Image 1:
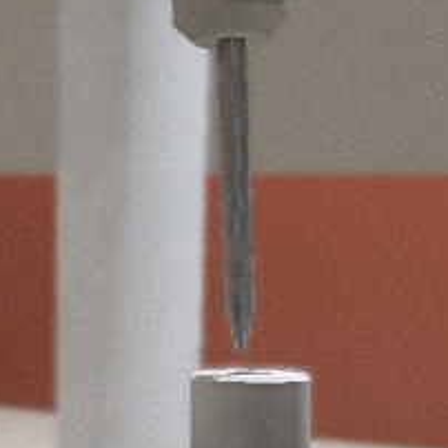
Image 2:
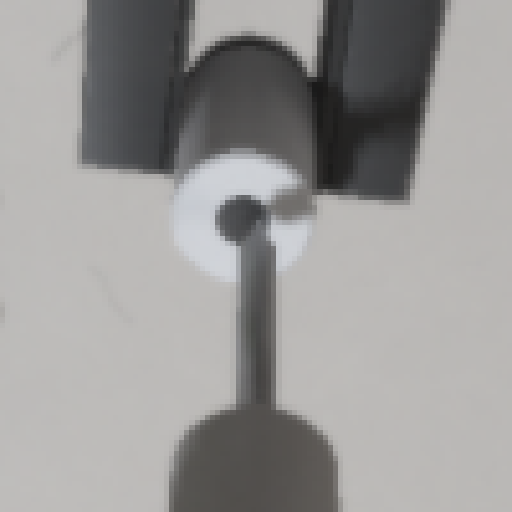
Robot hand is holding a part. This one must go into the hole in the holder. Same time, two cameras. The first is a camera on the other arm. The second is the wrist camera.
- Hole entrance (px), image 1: (249, 373)
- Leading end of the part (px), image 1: (241, 356)
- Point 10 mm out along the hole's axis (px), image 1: (251, 267)
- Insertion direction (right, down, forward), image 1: [0.00, 1.00, 0.03]
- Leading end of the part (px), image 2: (257, 221)
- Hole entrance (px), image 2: (243, 220)
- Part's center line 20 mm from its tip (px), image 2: (255, 369)
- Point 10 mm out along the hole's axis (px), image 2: (241, 278)
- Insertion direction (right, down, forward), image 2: [0.03, -0.45, 0.89]
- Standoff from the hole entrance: 1.6 mm
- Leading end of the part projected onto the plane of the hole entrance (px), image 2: (257, 213)
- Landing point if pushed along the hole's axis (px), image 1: (241, 374)
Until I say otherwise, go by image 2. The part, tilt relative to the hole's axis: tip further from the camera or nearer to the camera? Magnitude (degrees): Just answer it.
Nearer, 6°
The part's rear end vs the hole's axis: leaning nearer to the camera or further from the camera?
Further
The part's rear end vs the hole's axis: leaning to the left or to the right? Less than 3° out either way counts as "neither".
neither
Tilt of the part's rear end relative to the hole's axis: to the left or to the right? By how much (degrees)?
Right, 1°
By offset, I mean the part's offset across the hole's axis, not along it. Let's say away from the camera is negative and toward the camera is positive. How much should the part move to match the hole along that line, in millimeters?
-0.7 mm
